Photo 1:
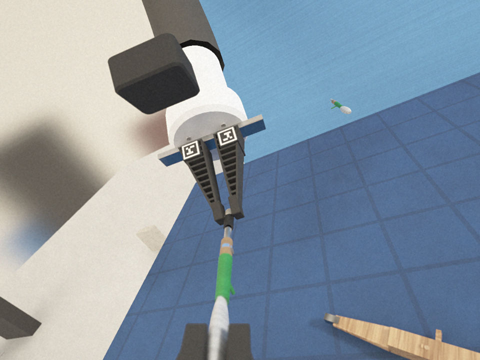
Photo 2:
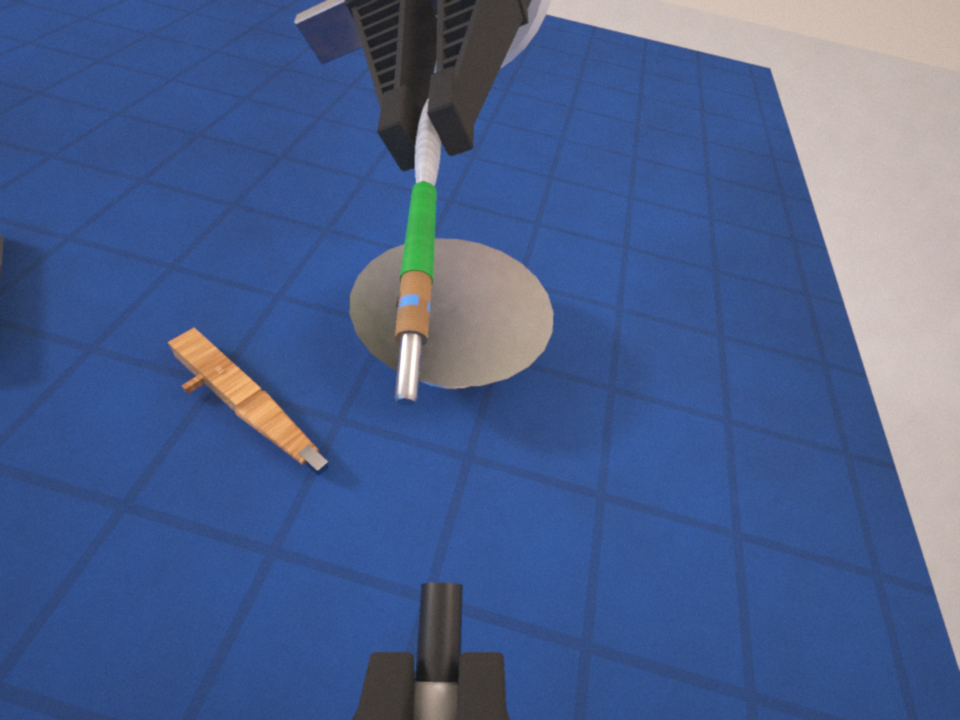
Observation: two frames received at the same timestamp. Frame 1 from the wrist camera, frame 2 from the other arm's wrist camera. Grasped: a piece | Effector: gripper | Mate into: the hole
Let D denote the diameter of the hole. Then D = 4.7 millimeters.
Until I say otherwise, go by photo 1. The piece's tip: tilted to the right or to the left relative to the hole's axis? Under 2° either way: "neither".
neither
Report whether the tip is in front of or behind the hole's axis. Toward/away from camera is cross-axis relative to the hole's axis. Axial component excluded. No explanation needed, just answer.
In front
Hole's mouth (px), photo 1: (228, 227)
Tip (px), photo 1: (228, 228)
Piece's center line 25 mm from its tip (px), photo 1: (225, 254)
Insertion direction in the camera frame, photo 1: [0.00, -0.35, 0.94]
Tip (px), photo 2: (405, 401)
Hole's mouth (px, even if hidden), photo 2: (442, 584)
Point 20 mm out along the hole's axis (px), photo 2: (447, 475)
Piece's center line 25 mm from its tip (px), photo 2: (415, 292)
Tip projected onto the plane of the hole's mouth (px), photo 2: (389, 573)
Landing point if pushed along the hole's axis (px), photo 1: (230, 207)
